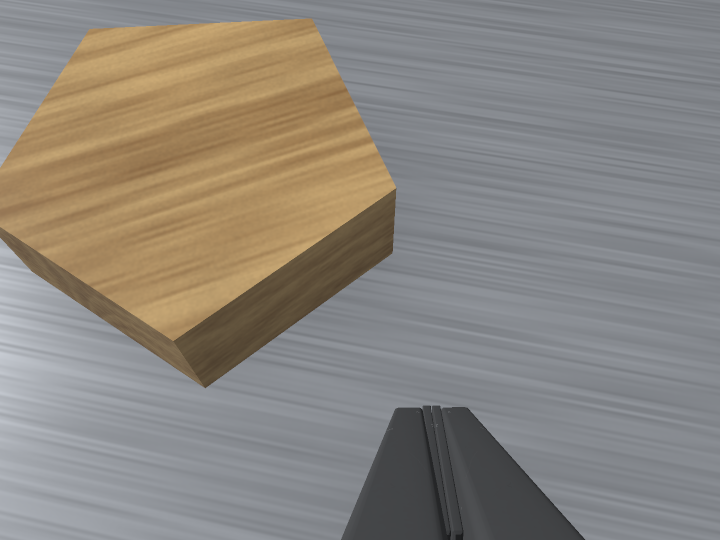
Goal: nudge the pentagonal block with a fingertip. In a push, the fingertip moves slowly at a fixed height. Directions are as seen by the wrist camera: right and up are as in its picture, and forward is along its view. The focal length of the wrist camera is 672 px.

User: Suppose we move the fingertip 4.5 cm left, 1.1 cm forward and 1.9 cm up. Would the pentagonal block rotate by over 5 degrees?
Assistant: Yes
